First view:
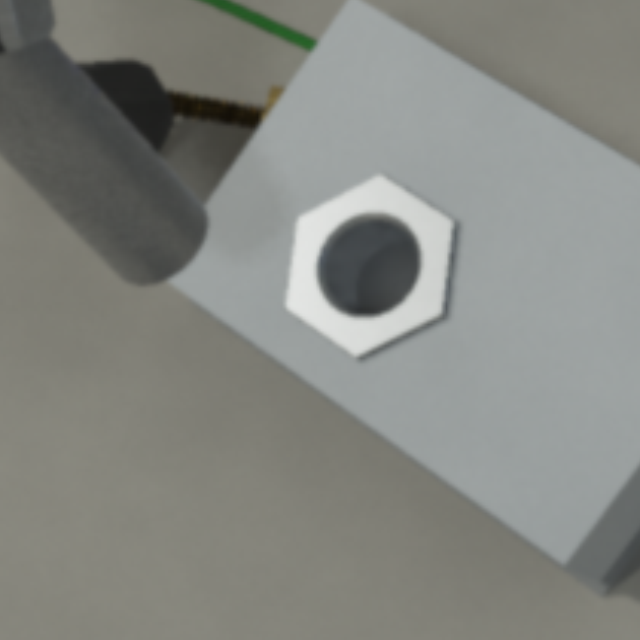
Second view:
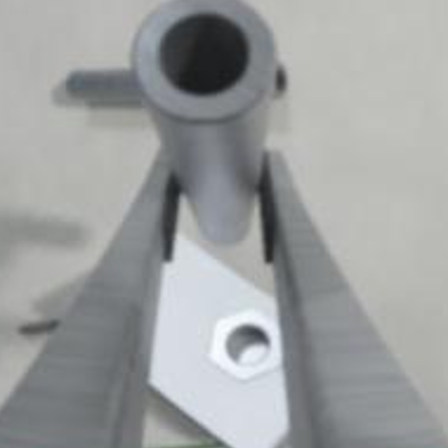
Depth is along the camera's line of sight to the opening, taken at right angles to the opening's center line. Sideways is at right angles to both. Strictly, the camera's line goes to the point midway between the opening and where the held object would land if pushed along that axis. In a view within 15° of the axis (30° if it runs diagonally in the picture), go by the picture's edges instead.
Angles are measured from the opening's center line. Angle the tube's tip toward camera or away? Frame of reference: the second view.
toward
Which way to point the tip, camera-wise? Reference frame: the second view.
Toward the camera.
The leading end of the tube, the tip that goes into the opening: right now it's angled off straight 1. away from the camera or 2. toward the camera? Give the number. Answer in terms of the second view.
1
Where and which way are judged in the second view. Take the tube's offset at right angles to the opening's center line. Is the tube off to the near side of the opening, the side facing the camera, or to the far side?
far
